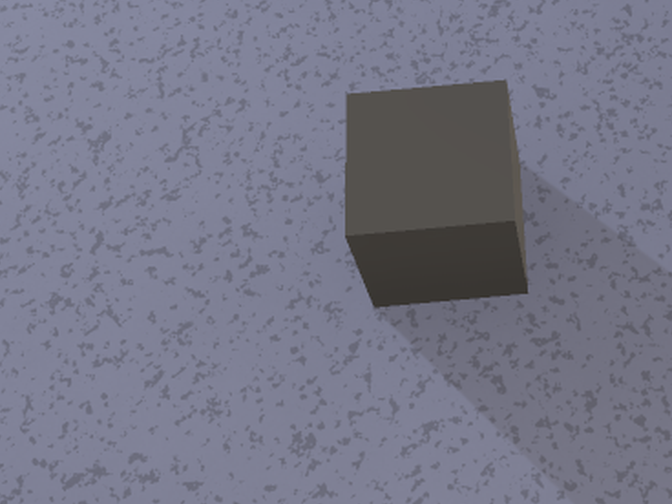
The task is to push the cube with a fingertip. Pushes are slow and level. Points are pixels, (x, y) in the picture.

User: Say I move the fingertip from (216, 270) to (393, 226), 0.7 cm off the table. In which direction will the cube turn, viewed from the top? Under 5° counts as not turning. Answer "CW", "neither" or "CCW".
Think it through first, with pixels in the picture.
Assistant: In the picture, it goes mostly right.
The center of mass is at (439, 195). Projected to the push's height, it's at (444, 215).
The push's line passes through the center of mass.
Pushing right, through the center of mass, slides it with almost no turn.
Answer: neither
